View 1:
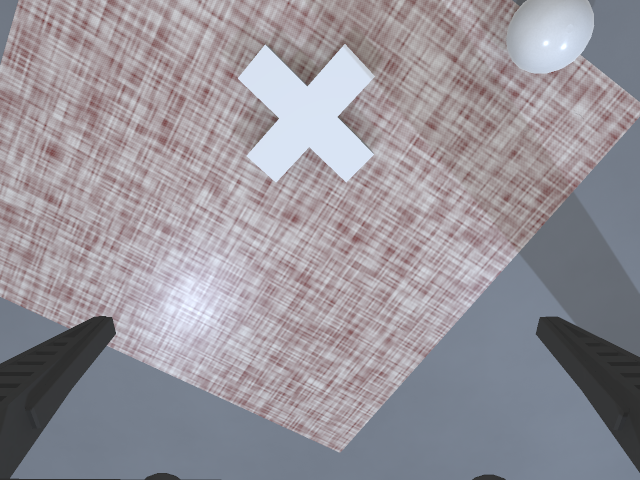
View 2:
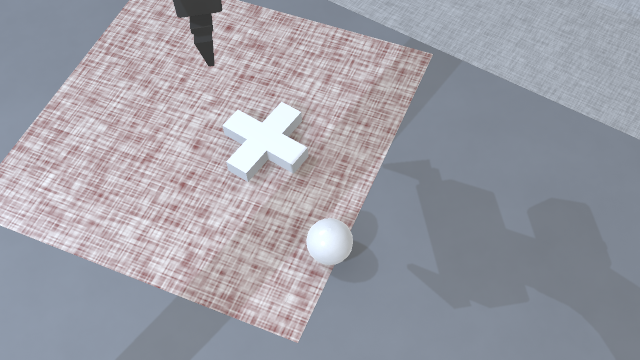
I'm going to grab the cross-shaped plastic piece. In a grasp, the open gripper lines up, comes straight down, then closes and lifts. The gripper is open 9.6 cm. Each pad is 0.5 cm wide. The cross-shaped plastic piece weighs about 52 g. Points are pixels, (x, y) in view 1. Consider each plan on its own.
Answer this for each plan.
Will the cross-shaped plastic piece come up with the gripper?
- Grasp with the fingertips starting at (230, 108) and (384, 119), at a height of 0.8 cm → Yes
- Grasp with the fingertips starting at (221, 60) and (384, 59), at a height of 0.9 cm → No
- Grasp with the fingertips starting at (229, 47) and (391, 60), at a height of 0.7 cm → No
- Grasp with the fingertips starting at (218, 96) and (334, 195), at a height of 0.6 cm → Yes
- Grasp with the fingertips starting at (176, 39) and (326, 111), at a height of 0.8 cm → No
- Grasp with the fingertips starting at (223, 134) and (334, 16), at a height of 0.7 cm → Yes
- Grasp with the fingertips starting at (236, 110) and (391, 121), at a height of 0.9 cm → Yes
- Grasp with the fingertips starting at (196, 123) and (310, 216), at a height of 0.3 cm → No
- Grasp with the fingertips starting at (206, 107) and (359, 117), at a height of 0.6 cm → Yes
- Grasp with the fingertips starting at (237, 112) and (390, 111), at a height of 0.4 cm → Yes
